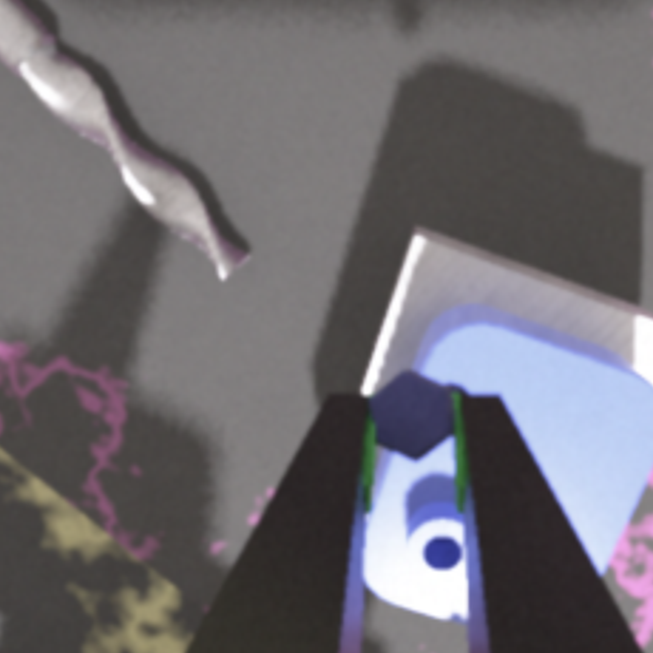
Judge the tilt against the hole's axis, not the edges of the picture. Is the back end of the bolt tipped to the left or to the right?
left
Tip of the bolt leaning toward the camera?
No
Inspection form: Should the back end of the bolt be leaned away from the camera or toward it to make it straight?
The back end should be leaned 12° away from the camera.
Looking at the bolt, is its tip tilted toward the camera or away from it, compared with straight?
away
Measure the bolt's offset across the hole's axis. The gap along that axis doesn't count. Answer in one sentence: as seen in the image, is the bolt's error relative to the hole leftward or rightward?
Its error is rightward.
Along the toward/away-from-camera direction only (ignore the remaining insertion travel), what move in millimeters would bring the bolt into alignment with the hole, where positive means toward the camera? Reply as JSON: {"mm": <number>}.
{"mm": -28.7}
